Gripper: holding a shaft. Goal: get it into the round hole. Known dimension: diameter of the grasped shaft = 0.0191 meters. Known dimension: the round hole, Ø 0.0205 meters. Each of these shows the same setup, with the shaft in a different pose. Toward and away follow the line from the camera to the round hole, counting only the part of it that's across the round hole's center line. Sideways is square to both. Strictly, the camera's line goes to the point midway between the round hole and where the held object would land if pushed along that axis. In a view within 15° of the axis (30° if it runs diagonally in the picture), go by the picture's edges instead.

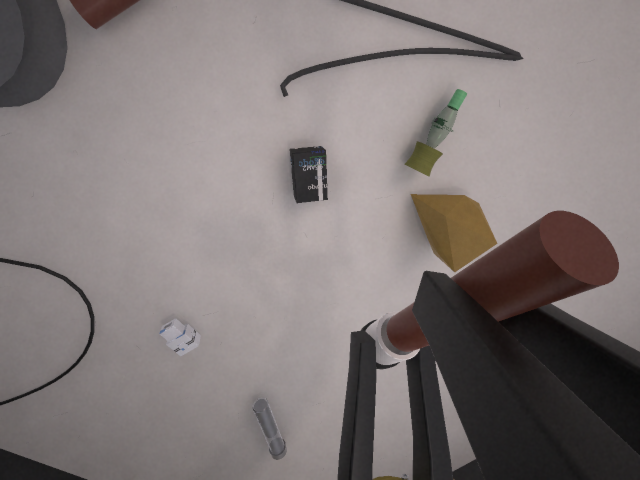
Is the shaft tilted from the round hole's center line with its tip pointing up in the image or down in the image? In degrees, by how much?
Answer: 0°

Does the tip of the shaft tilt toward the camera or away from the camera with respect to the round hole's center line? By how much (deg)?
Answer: 0°

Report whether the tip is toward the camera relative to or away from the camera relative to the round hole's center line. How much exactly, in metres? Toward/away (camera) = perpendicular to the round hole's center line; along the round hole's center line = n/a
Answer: 0.0000 m

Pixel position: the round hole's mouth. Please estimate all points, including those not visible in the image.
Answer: (399, 334)

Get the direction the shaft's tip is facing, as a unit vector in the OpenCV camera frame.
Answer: [-0.16, 0.45, 0.88]

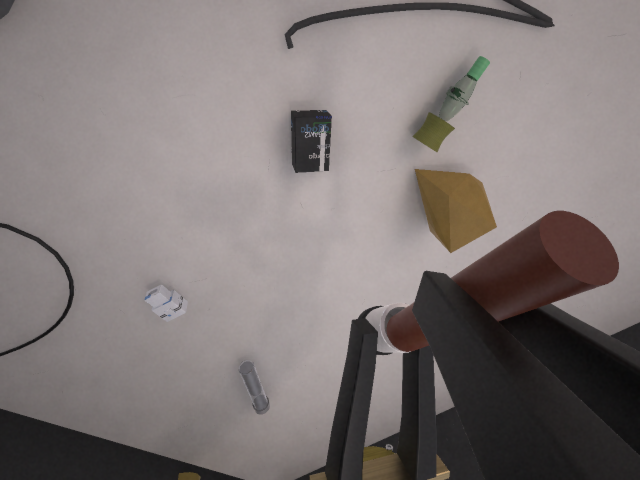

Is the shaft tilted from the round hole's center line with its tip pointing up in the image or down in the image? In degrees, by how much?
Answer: Down, 9°

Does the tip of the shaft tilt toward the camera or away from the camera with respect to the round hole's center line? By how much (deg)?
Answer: Away, 3°

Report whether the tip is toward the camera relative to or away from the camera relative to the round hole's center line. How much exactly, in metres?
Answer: Toward, 0.0005 m

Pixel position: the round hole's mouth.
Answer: (402, 326)

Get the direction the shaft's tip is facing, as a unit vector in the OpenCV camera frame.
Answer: [-0.16, 0.45, 0.88]

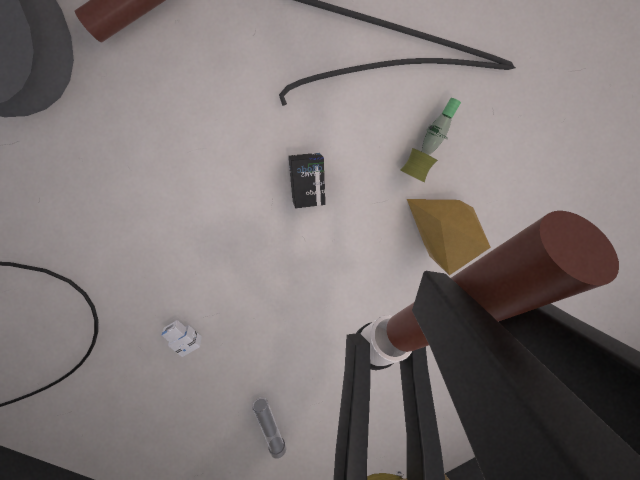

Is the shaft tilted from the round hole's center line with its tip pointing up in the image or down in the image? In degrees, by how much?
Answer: 0°

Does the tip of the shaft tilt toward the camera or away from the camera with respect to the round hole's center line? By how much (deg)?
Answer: 0°

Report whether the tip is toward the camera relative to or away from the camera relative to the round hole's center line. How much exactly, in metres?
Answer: Away, 0.0003 m

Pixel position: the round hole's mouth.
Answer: (392, 337)

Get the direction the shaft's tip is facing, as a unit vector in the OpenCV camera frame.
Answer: [-0.16, 0.45, 0.88]

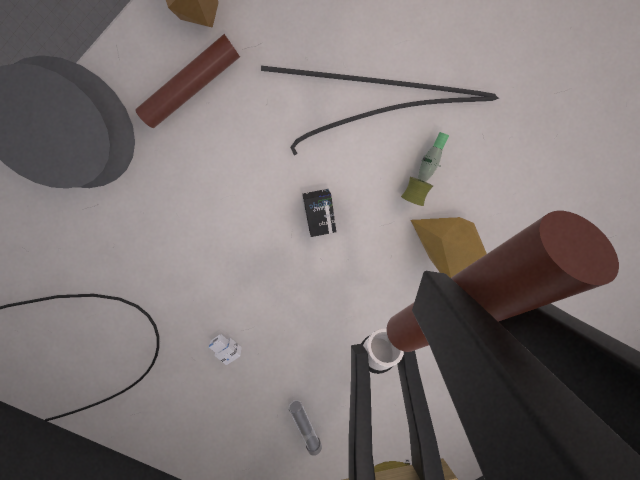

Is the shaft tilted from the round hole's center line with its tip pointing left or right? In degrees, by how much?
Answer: Left, 7°

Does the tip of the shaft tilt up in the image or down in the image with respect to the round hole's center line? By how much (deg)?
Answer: Up, 1°

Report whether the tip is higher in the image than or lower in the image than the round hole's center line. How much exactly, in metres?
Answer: Lower, 0.0032 m

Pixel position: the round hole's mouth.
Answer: (385, 346)

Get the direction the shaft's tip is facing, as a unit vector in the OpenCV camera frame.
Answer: [-0.16, 0.45, 0.88]

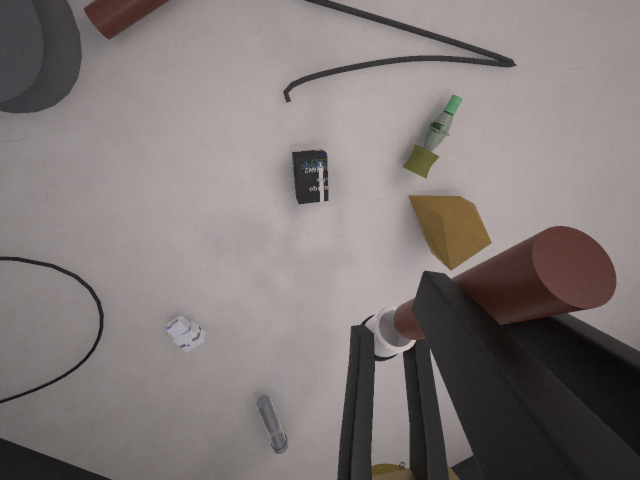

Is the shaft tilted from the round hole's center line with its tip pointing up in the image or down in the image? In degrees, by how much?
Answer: Up, 4°

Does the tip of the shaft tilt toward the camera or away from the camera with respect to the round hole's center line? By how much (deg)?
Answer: Away, 7°

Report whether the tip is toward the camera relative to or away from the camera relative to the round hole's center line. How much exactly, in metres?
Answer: Away, 0.0018 m

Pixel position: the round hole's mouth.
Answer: (396, 327)

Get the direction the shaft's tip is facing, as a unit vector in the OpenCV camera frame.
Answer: [-0.08, 0.36, 0.93]
